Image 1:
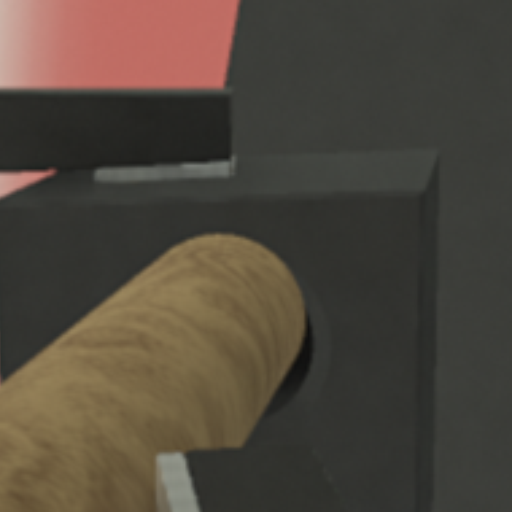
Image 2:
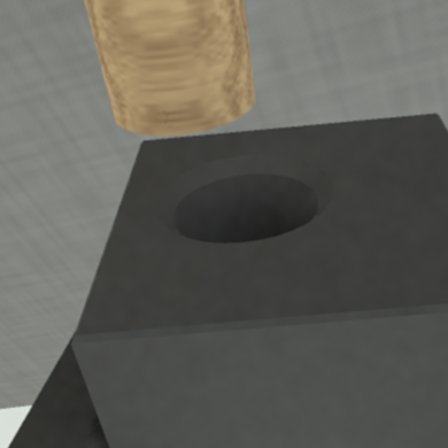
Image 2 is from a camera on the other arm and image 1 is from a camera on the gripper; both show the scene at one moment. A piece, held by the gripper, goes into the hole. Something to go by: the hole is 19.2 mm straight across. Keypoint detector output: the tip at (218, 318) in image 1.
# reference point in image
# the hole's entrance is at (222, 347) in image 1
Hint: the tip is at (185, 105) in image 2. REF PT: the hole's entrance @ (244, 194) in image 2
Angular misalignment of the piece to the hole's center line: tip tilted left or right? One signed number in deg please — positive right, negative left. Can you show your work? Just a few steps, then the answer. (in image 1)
Tip at (218, 318)
50 mm back along its center line: (96, 457)
If it were straight, that would be at (105, 457)
The difference has a component of 9.3 px left
At about 13.41 px/mm, that's 9.3 / 13.41 = 0.7 mm
Its back end leans asin(0.7 / 50) = 1° that way, so its tip points right
Answer: 1
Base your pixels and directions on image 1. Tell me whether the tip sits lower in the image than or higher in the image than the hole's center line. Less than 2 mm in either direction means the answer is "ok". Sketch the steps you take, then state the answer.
Tip at (218, 318), hole at (222, 347)
Gap along the axis ≈ 11.9 mm
Pushed straight in, it lands at (236, 296)
Its miss has a component of 52.2 px up in the image
Scale that way ≈ 8.91 px/mm
Offset = 52.2 / 8.91 = 5.9 mm
Answer: Higher
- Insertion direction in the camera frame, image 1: [0.35, -0.28, 0.90]
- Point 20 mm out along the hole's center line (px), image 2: (222, 35)
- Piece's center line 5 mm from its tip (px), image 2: (177, 64)
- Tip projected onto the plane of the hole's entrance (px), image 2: (201, 192)
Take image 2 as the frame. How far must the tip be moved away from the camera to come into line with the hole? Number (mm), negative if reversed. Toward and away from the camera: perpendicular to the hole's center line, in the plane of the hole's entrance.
-2.3
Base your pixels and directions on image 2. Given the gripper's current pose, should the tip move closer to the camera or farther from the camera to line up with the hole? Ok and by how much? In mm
Closer, 2.3 mm
